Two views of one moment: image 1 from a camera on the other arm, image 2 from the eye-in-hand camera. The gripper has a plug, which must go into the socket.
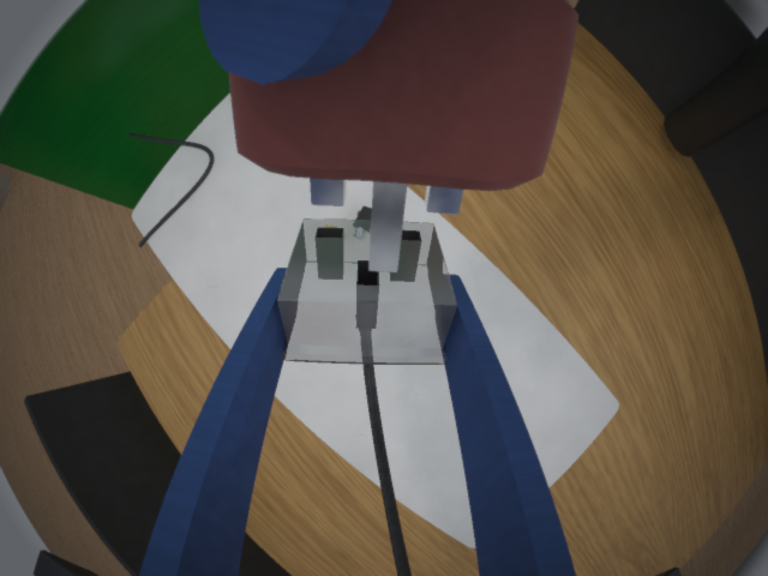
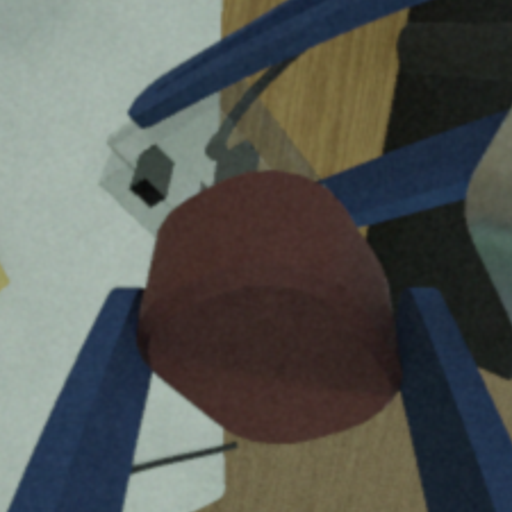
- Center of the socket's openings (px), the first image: (368, 253)
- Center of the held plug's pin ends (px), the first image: (384, 230)
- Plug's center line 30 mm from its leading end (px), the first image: (398, 45)
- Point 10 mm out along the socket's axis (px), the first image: (369, 220)
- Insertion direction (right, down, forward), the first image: [-0.06, 0.73, 0.68]
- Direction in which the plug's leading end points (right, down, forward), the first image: [-0.06, 0.73, 0.68]
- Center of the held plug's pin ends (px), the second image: (274, 212)
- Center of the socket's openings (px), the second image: (208, 205)
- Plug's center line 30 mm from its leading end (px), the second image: (274, 328)
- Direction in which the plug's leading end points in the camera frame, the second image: [-0.02, -0.76, 0.65]
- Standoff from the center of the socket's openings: 20 mm
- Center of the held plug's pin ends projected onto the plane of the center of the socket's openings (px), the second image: (275, 158)
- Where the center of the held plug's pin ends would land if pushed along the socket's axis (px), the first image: (377, 310)
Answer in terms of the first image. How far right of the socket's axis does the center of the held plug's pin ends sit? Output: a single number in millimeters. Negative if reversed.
3
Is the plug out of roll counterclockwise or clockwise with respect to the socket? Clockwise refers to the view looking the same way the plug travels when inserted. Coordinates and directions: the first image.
Clockwise
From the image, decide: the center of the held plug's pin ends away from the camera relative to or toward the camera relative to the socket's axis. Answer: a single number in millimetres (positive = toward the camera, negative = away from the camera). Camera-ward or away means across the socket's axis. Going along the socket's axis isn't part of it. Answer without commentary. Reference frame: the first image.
20
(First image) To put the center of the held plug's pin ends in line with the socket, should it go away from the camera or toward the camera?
Away
